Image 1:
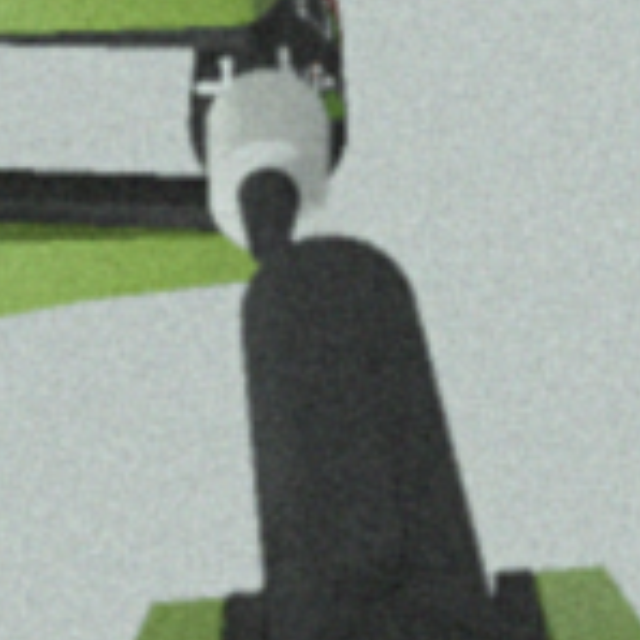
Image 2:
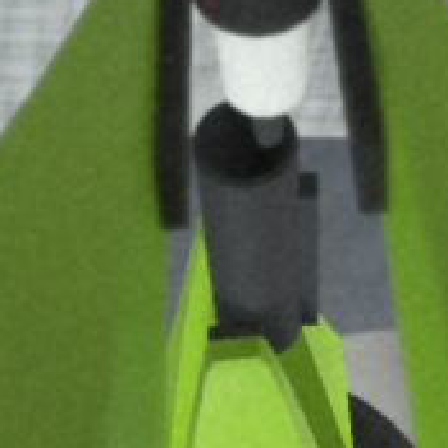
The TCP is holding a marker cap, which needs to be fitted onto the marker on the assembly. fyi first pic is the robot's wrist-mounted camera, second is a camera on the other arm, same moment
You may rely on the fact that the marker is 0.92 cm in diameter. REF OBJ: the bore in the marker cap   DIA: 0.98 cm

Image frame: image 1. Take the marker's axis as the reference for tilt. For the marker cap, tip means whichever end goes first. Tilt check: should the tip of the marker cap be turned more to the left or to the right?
right
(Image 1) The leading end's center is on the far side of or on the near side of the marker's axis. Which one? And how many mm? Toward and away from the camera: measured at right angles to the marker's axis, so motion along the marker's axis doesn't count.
far side, 2 mm
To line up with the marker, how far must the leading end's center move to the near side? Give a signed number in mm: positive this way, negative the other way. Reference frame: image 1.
2
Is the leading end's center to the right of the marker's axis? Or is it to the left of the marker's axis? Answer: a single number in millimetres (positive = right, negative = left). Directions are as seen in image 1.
4
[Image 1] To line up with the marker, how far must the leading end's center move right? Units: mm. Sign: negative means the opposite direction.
-4
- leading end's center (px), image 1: x=329, y=317
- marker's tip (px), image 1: x=269, y=248
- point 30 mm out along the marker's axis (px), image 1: x=269, y=445
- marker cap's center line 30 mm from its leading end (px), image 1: x=366, y=532
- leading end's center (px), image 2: x=244, y=140
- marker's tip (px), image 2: x=268, y=135
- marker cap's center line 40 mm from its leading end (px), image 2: x=258, y=294
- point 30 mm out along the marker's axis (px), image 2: x=278, y=271
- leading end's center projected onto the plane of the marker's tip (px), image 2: x=241, y=109
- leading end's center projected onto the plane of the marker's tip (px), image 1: x=326, y=281
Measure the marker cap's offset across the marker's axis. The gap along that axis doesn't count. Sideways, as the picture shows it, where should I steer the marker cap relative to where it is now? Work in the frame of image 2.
Further right
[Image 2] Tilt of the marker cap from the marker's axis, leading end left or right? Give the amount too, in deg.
0 degrees
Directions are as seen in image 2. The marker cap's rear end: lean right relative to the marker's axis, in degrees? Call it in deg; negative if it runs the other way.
0
